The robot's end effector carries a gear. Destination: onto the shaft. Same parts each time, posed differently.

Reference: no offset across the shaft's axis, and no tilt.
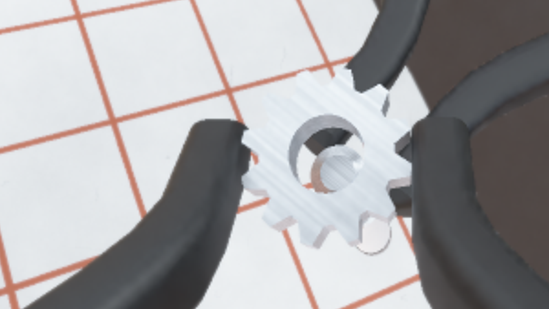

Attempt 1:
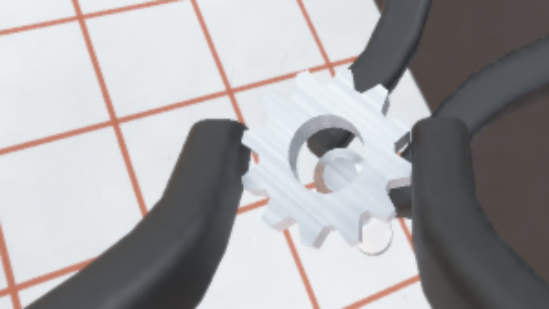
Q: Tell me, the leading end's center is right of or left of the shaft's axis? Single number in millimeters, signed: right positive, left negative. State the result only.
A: 0
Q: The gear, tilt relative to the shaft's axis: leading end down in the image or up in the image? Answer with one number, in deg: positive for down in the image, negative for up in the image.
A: 0
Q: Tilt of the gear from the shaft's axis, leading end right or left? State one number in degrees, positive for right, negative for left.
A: 0
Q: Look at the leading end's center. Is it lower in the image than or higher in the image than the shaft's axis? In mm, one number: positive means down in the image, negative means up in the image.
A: 0
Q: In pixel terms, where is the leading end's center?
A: (332, 163)
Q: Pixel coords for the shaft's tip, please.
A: (340, 175)
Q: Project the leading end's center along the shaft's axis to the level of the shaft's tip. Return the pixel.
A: (338, 173)

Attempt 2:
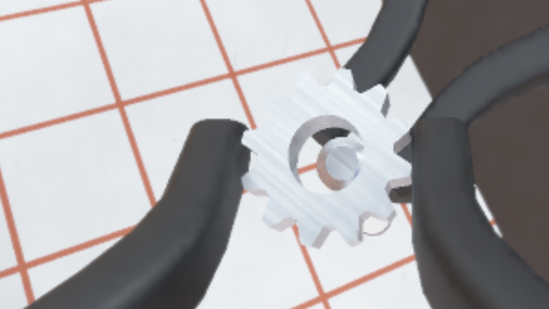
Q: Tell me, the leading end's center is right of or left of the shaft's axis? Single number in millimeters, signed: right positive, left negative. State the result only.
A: 0
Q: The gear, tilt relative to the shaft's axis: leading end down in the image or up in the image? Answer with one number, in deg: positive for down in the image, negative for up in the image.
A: 1
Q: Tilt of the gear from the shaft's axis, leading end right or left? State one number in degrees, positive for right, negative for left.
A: 1
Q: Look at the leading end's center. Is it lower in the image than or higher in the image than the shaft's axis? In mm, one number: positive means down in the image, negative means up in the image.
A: 2
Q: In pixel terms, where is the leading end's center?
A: (333, 163)
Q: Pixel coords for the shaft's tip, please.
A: (342, 162)
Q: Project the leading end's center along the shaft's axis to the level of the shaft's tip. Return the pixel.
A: (341, 175)

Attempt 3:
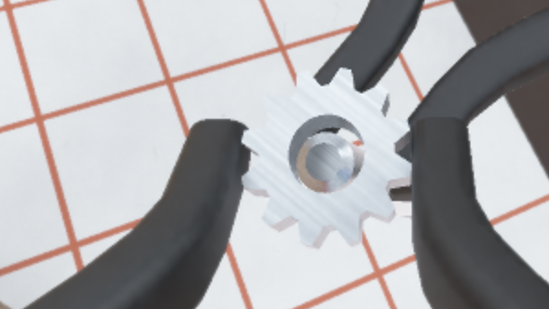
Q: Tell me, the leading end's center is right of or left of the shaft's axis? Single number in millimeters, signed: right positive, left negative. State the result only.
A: 2
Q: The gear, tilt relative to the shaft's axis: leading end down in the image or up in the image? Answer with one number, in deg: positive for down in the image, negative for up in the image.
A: 4
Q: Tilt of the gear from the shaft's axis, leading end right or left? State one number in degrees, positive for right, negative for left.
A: -5
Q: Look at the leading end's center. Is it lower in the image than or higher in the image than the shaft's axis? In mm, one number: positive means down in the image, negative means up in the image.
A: 0
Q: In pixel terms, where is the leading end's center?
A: (332, 163)
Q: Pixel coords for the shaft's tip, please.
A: (323, 161)
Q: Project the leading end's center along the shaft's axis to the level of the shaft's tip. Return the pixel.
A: (335, 165)

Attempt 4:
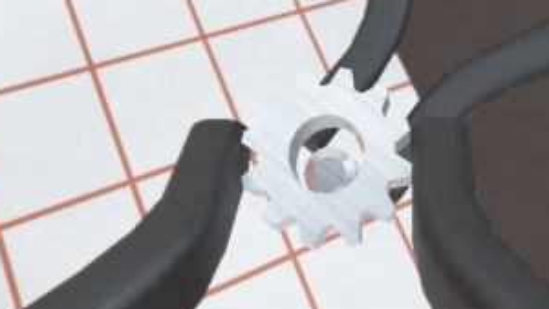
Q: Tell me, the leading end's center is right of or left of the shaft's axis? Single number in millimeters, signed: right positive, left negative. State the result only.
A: 1
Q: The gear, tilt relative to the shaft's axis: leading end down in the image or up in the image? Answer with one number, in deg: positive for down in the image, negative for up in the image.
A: 5
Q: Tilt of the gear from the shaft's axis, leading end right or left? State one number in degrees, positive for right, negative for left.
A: 3
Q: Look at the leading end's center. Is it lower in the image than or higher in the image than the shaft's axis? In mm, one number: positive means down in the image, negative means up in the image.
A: -1
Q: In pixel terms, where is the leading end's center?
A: (332, 163)
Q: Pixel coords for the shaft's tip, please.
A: (329, 173)
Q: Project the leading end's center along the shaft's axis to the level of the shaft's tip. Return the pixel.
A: (337, 169)

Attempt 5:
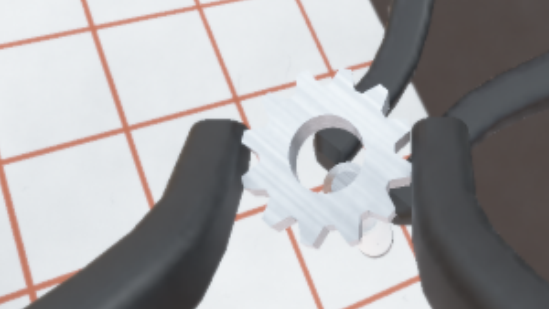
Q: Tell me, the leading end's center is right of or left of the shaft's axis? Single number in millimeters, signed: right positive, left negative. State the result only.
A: 0
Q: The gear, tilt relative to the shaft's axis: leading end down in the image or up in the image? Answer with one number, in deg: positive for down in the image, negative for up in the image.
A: 0
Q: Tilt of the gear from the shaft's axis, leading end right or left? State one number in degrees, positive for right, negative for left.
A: 0
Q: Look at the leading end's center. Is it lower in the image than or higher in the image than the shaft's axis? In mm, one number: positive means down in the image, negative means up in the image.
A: 0
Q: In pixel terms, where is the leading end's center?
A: (332, 163)
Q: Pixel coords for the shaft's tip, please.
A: (346, 186)
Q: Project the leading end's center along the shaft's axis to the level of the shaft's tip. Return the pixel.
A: (345, 187)
